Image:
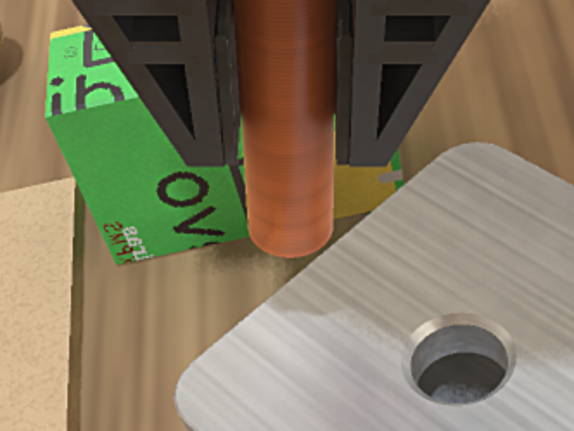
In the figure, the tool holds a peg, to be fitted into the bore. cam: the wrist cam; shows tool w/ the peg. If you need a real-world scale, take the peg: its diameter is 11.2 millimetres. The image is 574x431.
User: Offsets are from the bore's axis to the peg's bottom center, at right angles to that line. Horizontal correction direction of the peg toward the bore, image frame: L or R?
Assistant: R

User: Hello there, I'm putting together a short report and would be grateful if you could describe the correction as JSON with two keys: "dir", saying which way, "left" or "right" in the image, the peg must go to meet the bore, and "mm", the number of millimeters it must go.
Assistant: {"dir": "right", "mm": 18}

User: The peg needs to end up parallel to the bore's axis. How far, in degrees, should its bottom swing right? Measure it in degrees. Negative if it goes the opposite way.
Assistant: 10

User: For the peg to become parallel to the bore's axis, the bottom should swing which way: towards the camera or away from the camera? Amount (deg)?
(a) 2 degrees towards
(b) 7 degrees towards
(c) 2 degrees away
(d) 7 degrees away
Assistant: a

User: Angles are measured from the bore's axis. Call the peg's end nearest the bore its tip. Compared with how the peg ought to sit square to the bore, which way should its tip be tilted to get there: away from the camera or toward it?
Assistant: Toward it

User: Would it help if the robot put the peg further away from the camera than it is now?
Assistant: No

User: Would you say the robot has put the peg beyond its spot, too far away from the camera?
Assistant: Yes
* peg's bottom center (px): [290, 225]
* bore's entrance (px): [458, 357]
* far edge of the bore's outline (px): [448, 320]
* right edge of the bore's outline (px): [506, 347]
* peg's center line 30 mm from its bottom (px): [286, 42]
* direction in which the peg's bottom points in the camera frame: [0.00, 0.61, 0.79]
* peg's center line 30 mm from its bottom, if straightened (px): [237, 43]
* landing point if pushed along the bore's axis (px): [315, 309]
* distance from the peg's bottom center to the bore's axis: 23 mm
